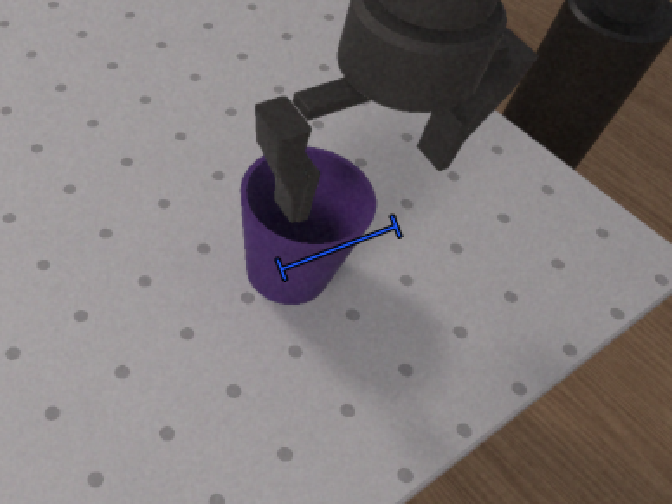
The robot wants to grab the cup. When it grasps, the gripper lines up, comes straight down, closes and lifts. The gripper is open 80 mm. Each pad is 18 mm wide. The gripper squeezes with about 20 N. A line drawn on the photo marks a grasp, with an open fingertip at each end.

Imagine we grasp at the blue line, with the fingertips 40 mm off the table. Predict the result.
A finger hits the cup on the way in.
